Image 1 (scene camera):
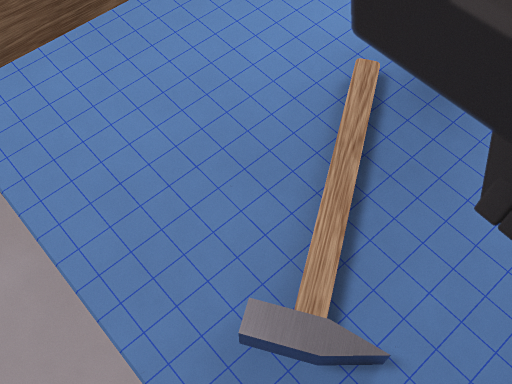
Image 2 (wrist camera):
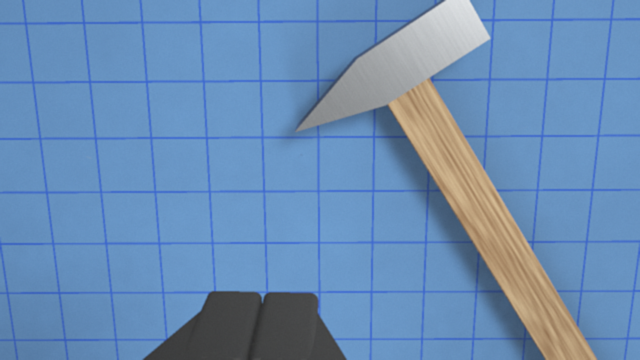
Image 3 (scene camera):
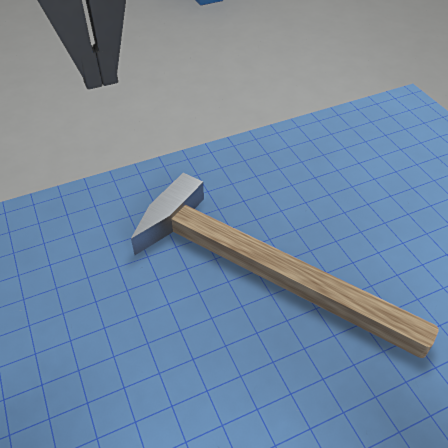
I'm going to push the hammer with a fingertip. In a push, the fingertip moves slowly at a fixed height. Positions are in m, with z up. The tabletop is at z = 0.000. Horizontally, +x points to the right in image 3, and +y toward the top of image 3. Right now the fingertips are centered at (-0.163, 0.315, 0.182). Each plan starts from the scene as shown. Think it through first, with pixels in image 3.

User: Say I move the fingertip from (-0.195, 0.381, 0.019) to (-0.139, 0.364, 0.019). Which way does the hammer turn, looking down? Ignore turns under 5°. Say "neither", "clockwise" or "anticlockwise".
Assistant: Center of mass: (186, 217)
Path: (111, 195) to (168, 207)
Looking along the push, its line passes 0.001 m left of the center of mass.
That leaves almost no lever to turn it.
Answer: neither

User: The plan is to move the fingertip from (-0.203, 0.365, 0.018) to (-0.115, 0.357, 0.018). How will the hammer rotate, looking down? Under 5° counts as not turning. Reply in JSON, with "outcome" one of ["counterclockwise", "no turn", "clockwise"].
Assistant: Center of mass: (186, 217)
Path: (100, 207) to (194, 213)
The line of the push goes through the center of mass.
That leaves almost no lever to turn it.
Answer: {"outcome": "no turn"}
